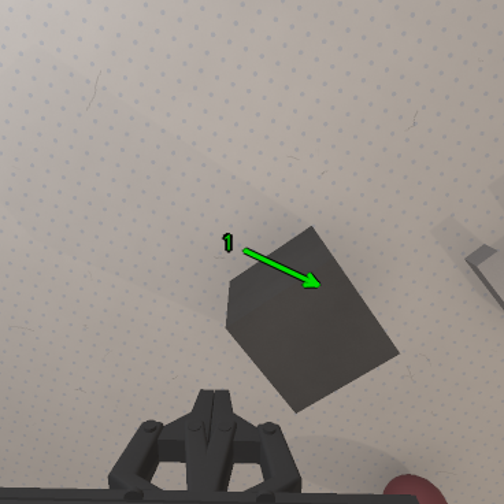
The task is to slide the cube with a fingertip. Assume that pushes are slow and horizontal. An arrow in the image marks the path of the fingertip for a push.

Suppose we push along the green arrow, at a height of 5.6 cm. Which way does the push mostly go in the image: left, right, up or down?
right

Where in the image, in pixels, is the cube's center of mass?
(304, 312)

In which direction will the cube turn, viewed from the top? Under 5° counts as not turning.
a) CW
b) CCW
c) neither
a
